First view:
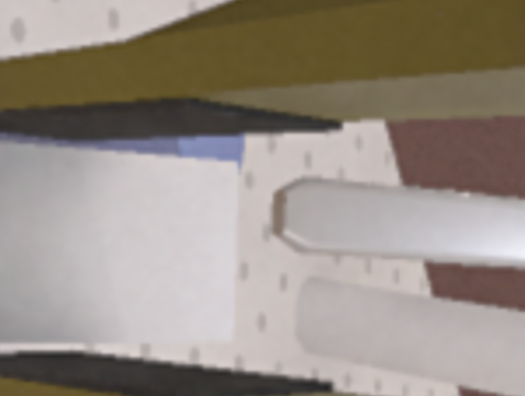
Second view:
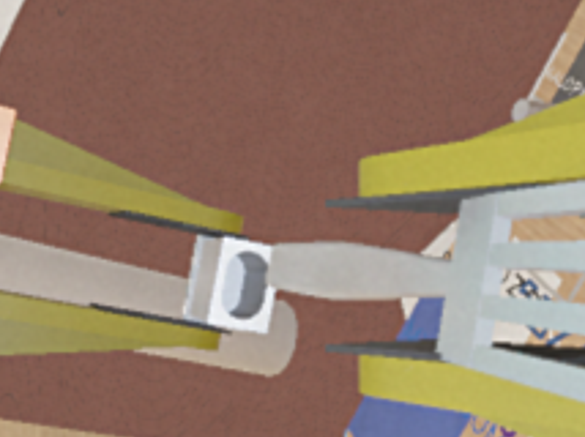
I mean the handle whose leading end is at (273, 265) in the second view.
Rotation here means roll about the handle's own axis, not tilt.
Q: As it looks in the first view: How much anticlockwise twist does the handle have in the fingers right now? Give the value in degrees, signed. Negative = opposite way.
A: 10
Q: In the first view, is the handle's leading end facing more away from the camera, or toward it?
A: toward
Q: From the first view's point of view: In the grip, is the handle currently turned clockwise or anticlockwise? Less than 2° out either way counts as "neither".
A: anticlockwise
